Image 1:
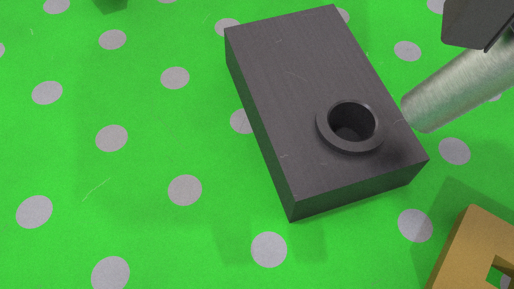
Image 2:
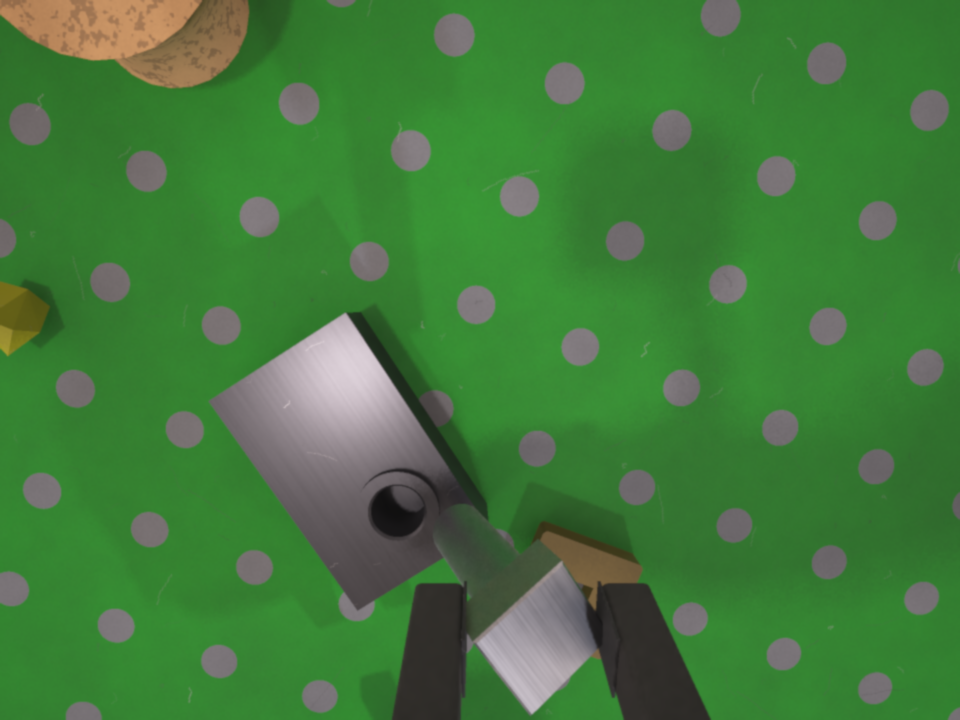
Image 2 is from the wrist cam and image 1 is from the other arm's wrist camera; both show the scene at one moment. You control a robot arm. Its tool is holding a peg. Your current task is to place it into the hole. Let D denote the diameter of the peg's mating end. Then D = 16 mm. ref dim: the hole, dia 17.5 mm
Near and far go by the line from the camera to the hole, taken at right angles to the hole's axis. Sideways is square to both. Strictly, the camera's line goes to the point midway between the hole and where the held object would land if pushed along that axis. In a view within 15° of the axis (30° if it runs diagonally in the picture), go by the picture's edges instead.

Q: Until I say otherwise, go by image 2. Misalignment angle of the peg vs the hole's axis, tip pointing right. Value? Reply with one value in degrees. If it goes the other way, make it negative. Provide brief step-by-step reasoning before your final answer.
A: Tip at (457, 528)
50 mm back along its center line: (534, 624)
If it were straight, that would be at (451, 634)
The difference has a component of 81.4 px right
At about 4.75 px/mm, that's 81.4 / 4.75 = 17.1 mm
Its back end leans asin(17.1 / 50) = 20° that way, so its tip points left
So: -20
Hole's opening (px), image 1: (352, 119)
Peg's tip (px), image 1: (417, 113)
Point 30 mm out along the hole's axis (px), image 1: (375, 66)
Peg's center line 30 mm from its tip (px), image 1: (492, 65)
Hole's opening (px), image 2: (397, 512)
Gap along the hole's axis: 11.6 mm
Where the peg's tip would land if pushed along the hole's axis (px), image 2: (458, 512)
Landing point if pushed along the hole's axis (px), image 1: (405, 131)
